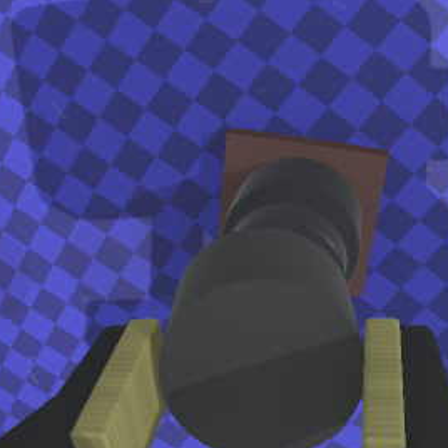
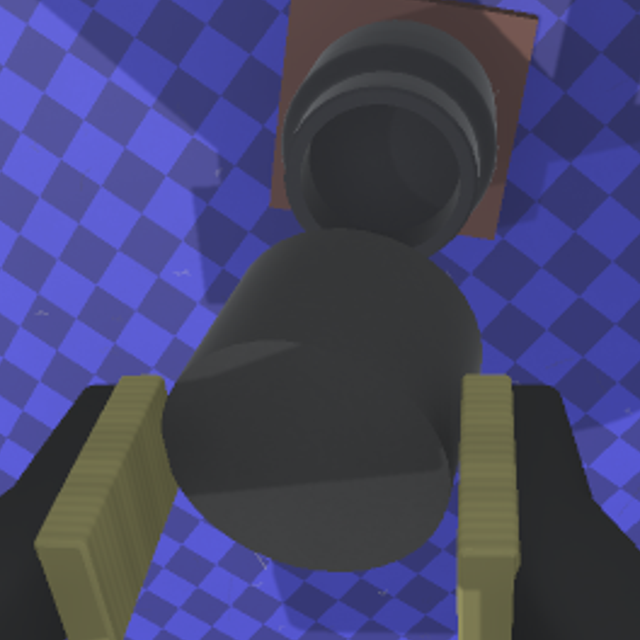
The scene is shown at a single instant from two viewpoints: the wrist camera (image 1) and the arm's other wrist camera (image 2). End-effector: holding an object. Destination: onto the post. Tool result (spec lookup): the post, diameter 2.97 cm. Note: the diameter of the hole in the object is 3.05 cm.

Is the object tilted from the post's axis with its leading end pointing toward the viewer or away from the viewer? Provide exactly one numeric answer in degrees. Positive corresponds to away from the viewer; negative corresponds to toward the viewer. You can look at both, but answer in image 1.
+7
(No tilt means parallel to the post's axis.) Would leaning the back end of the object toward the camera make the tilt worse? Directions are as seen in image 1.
Yes
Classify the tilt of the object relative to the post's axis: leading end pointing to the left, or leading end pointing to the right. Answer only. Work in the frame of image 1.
left
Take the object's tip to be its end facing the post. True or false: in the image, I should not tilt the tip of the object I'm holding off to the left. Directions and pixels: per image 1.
True
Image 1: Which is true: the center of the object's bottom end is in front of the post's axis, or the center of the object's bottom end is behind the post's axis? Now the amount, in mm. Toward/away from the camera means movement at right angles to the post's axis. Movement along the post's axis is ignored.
9.7 mm in front
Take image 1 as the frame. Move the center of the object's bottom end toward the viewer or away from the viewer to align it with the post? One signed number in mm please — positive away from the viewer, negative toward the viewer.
+9.7
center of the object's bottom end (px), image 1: [262, 310]
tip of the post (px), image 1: [281, 276]
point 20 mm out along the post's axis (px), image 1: [270, 321]
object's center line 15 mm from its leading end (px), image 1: [262, 347]
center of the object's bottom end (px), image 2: [354, 342]
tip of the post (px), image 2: [380, 181]
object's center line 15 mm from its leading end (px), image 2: [323, 414]
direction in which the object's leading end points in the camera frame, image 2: [0.15, -0.62, 0.77]
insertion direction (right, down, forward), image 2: [0.00, -0.56, 0.83]
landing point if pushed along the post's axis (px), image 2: [377, 240]
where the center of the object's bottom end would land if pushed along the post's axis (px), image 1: [283, 238]
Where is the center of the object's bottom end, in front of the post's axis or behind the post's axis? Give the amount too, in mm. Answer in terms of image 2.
9.8 mm behind
